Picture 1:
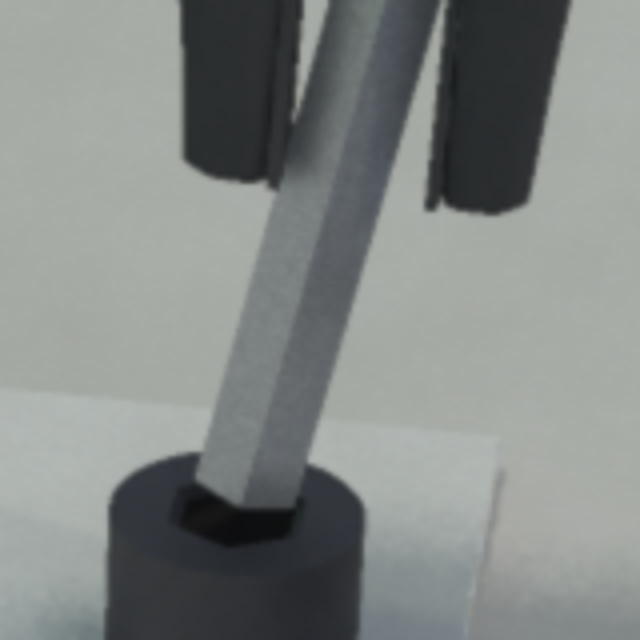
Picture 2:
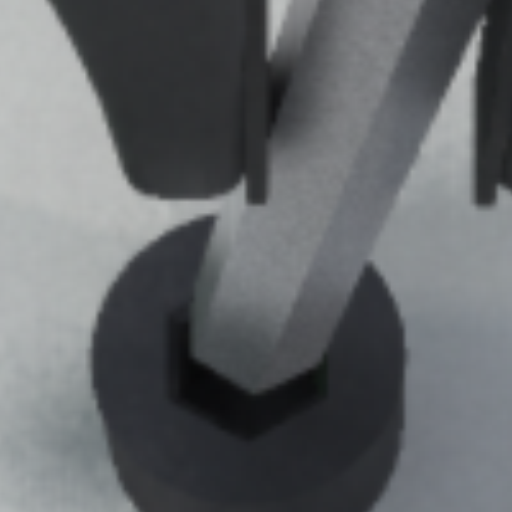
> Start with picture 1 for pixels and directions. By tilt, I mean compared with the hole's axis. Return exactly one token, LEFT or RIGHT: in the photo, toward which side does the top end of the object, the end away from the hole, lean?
RIGHT
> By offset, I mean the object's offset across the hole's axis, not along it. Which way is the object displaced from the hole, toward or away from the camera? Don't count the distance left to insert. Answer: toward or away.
away
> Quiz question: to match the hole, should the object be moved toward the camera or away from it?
Toward it
